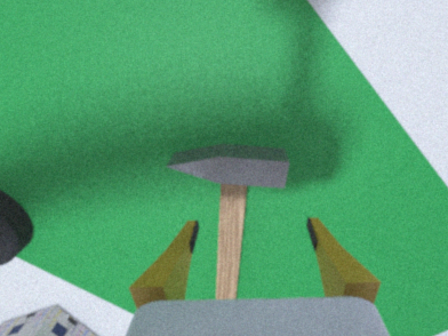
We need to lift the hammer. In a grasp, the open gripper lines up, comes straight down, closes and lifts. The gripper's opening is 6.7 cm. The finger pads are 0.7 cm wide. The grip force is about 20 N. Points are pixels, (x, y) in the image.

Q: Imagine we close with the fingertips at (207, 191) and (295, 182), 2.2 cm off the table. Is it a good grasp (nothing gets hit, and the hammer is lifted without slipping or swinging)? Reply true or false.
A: false
